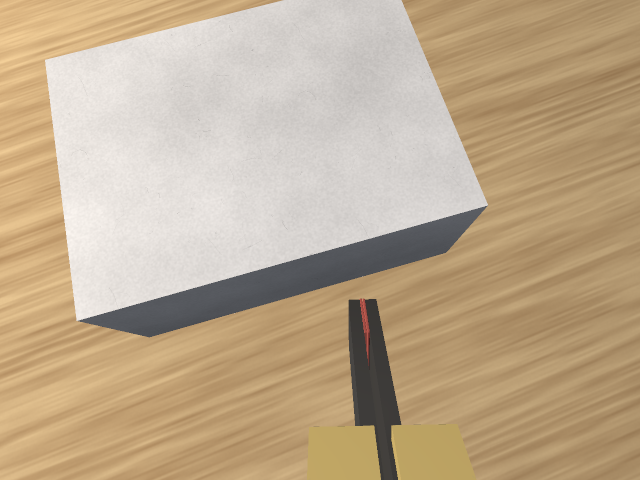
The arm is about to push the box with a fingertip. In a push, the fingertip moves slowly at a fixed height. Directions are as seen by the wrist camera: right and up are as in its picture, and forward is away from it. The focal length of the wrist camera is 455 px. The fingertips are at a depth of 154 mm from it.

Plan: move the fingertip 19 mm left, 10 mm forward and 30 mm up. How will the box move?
It slides along with almost no turn.
